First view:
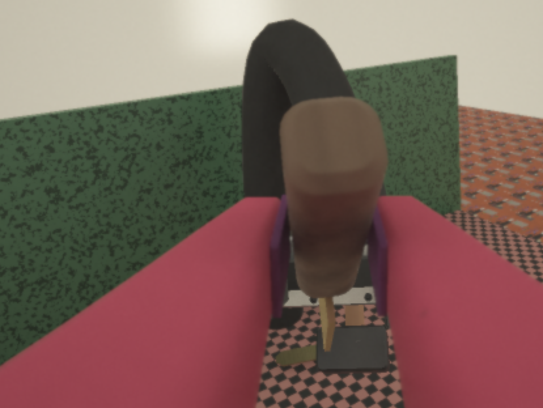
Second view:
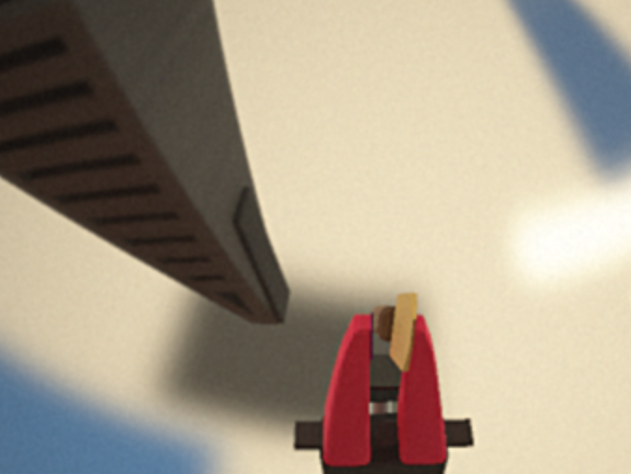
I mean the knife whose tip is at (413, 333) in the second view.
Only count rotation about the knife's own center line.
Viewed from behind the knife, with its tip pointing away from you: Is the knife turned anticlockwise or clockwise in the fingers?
anticlockwise
